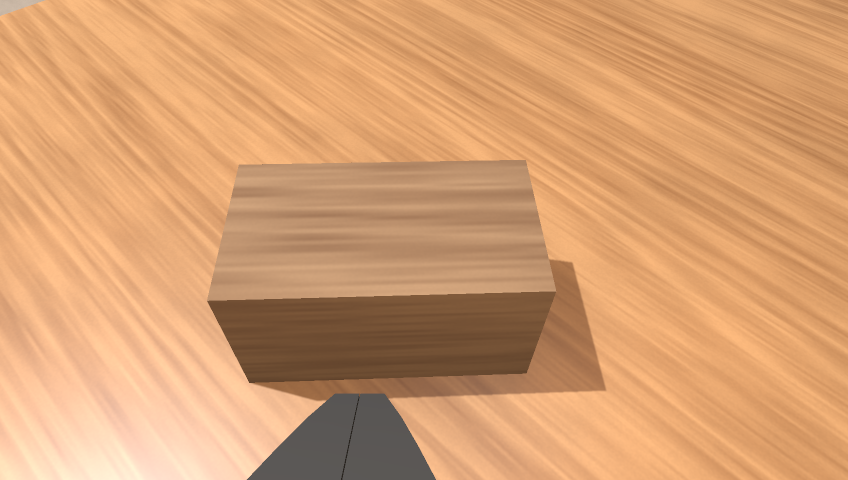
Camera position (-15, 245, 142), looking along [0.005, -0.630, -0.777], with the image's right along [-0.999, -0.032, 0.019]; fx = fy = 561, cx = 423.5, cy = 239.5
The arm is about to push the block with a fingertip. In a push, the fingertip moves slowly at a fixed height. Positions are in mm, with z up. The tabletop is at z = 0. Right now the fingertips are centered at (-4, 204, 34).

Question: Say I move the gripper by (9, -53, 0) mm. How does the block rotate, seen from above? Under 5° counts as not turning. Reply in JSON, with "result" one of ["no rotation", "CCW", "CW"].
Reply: {"result": "CW"}

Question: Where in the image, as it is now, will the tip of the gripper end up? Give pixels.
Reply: (348, 218)

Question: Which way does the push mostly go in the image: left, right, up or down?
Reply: up

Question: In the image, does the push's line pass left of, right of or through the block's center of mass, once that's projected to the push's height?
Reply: Left of it
